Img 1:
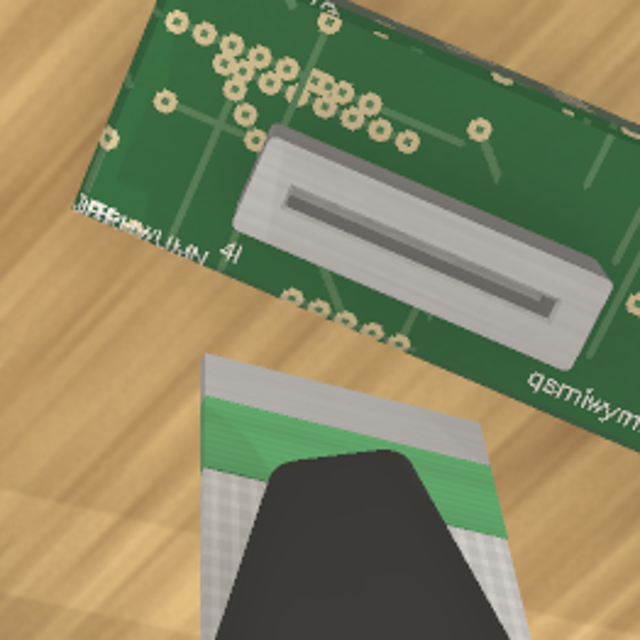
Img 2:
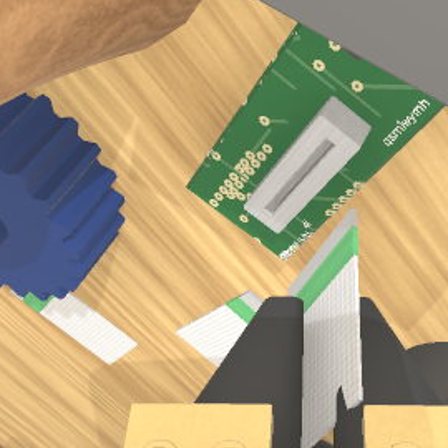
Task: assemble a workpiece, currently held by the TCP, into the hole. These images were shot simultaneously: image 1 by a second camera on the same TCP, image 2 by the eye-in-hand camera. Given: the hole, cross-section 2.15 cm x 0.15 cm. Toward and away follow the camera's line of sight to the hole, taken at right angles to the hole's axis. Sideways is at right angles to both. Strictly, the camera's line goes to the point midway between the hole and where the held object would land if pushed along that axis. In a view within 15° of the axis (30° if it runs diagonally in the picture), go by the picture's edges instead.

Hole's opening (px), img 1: (420, 254)
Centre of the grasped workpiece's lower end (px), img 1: (342, 393)
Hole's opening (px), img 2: (297, 179)
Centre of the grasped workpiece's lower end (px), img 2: (320, 251)
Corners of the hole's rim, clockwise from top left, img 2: (326, 139), (334, 146), (271, 214), (264, 209)
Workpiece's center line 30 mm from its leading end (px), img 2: (319, 403)
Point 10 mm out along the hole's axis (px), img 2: (272, 220)
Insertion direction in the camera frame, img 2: [0.39, -0.75, 0.54]
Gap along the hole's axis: 7.1 mm
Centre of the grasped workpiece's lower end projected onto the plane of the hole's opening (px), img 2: (336, 222)
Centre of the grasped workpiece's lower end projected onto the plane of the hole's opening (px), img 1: (341, 354)
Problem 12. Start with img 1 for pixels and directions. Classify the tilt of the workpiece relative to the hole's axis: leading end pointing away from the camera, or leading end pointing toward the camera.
Toward
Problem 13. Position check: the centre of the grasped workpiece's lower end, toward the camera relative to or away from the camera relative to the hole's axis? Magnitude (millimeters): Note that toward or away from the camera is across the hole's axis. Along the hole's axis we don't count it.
Away, 7.2 mm
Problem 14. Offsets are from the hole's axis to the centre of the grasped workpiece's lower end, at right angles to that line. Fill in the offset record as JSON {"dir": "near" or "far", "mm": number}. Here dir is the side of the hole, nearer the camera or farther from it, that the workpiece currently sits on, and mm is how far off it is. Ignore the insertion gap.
{"dir": "far", "mm": 7.2}
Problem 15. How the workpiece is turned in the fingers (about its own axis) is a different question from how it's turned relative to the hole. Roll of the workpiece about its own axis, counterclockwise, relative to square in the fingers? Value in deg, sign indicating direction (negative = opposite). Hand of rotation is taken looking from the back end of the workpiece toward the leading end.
-29
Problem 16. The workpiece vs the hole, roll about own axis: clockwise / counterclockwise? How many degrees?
Counterclockwise, 3 degrees
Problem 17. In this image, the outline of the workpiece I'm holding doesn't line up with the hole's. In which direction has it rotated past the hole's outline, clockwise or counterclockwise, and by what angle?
Counterclockwise, 3°.
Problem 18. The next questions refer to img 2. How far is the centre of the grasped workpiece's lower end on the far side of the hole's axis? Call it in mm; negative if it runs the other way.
3.8
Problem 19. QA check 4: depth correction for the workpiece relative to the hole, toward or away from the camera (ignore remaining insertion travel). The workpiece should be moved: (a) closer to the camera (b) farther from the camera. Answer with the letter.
a
